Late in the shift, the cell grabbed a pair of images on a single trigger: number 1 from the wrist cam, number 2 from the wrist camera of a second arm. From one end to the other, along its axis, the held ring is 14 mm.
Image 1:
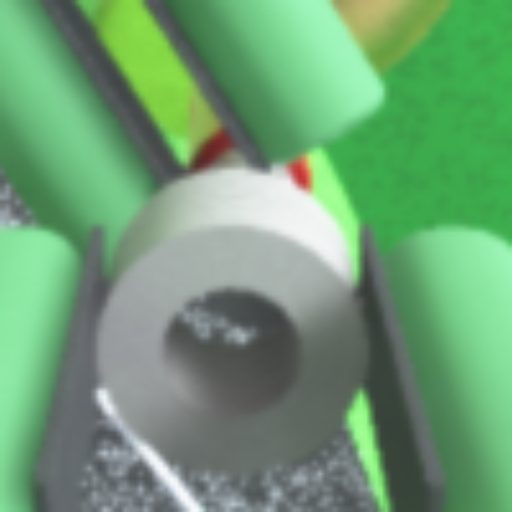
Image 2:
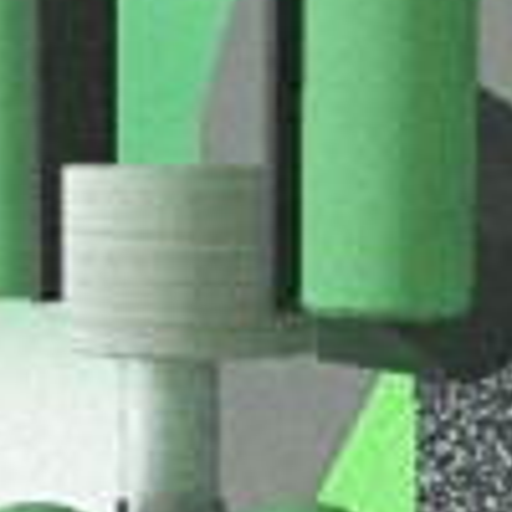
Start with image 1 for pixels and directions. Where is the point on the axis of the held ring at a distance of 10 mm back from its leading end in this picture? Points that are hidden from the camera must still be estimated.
(231, 334)
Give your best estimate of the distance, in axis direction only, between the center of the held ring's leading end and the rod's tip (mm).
0.2
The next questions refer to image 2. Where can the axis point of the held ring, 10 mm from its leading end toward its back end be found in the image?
(191, 215)
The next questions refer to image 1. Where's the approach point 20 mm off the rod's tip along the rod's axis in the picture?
(262, 389)
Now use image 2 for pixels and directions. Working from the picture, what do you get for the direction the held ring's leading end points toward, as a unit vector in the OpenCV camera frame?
[-0.01, 0.99, 0.13]
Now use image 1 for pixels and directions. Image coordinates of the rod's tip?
(255, 284)
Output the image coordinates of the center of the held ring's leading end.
(231, 285)
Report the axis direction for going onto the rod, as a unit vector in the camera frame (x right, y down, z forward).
[0.01, -0.27, 0.96]
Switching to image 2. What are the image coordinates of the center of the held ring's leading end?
(190, 348)
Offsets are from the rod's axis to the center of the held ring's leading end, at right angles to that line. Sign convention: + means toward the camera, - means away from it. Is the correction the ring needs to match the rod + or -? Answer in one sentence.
The correction is -.
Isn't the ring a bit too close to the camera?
Yes
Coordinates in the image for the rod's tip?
(169, 350)
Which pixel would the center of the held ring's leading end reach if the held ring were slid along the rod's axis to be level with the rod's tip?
(190, 351)
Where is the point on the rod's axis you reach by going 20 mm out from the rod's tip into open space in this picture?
(170, 83)
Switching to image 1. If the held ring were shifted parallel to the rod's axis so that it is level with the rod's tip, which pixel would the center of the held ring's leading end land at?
(231, 284)
